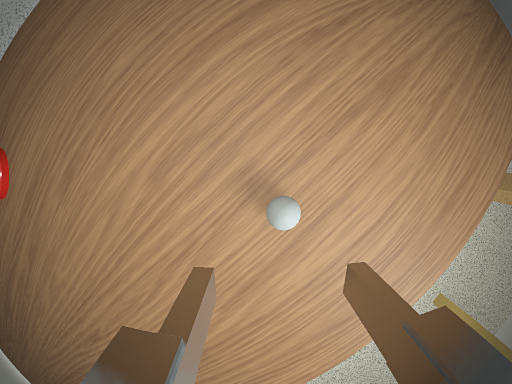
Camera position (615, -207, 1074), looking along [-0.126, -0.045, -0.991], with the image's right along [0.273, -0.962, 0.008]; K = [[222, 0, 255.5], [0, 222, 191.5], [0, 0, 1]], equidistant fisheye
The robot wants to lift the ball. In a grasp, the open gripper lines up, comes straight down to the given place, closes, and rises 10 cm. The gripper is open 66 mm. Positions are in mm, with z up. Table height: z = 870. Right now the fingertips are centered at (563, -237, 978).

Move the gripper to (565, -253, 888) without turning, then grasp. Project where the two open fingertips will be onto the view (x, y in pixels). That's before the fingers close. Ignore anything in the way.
(250, 232) and (323, 230)

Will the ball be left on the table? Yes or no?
Yes
